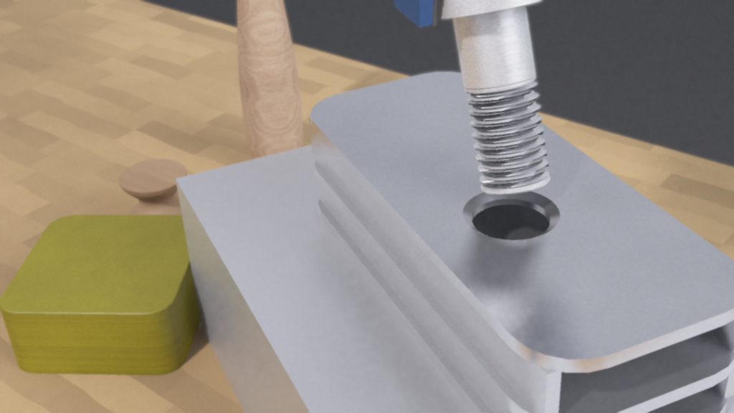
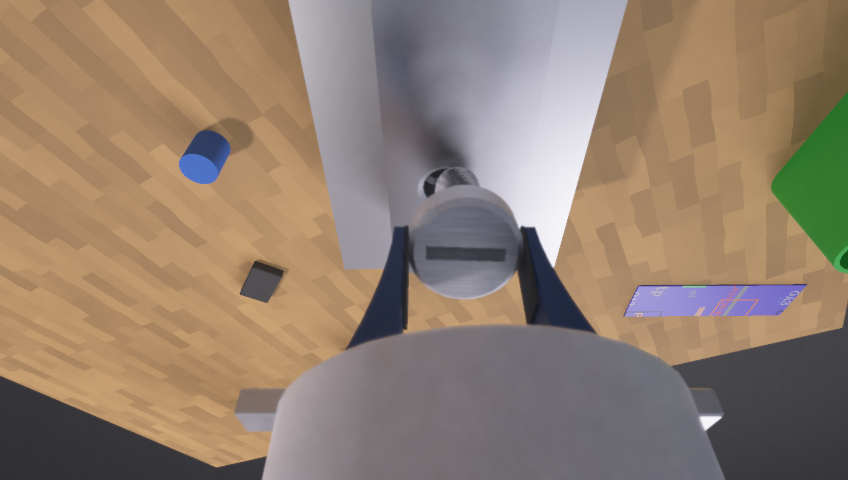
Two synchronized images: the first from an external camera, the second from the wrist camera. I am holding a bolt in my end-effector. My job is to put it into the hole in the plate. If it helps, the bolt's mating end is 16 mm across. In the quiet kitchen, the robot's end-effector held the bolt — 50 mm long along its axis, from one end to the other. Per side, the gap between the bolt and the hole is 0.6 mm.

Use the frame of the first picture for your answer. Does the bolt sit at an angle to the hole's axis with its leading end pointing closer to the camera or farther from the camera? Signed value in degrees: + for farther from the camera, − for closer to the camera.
-15
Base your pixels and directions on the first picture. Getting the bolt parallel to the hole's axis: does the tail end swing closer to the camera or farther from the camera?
Closer
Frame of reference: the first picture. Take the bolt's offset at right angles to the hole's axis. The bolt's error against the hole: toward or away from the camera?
Away
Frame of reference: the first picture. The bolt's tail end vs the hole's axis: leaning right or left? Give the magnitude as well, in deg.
Left, 10°
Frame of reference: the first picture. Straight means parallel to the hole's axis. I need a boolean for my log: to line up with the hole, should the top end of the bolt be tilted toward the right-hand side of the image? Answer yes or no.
yes
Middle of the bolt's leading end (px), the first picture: [515, 185]
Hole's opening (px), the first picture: [511, 213]
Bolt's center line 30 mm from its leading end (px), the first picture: [494, 51]
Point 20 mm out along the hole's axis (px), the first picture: [513, 131]
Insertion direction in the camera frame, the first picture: [0.05, 0.85, 0.53]
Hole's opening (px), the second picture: [446, 189]
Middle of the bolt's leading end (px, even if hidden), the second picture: [457, 187]
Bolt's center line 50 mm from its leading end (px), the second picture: [465, 253]
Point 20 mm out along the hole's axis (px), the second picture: [448, 227]
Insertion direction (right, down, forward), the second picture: [0.00, -0.71, 0.71]
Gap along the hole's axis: 4 mm
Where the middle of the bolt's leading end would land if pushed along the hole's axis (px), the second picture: [456, 180]
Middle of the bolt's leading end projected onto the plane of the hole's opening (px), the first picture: [515, 200]
